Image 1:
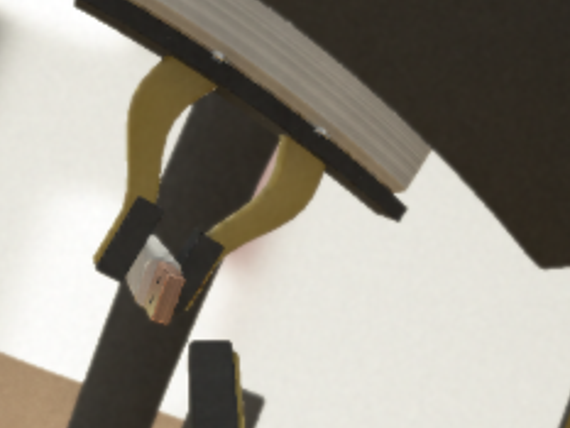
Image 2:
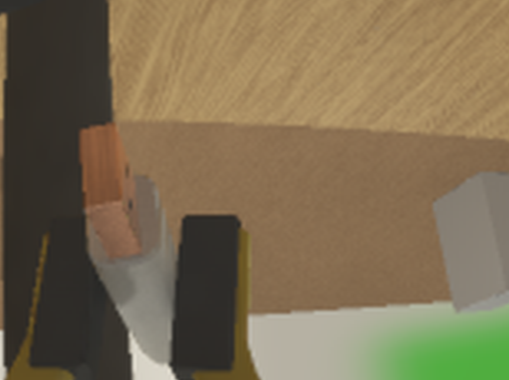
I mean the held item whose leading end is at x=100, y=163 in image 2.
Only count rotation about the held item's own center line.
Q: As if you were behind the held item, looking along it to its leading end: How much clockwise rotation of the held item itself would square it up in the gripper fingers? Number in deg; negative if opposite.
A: -12.3
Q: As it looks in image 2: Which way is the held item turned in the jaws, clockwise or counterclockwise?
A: counterclockwise
